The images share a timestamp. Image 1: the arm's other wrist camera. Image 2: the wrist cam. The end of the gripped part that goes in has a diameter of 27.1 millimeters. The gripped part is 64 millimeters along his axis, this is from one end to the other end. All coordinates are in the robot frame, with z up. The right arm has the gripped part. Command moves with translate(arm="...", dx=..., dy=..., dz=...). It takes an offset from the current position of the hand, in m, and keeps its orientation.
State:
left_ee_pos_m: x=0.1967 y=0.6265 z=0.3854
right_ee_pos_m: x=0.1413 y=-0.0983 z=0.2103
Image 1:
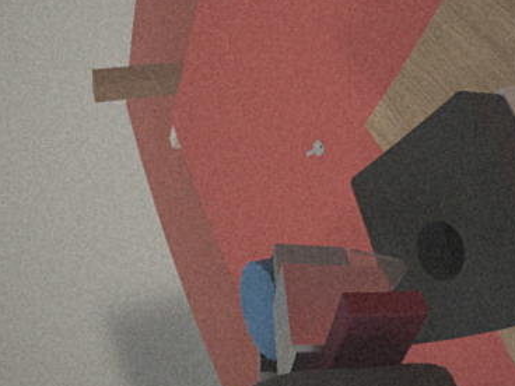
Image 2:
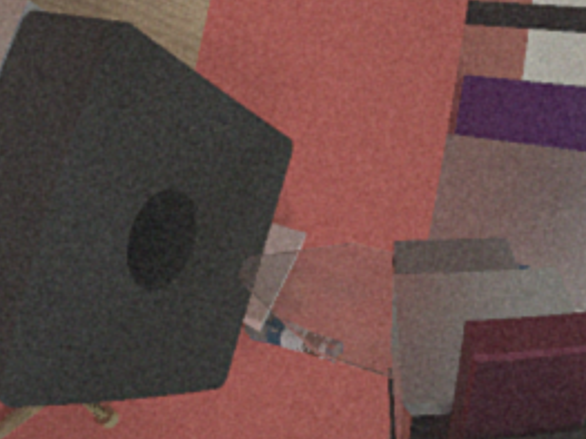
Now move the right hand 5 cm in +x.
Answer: translate(arm="right", dx=0.0500, dy=0.0000, dz=0.0000)
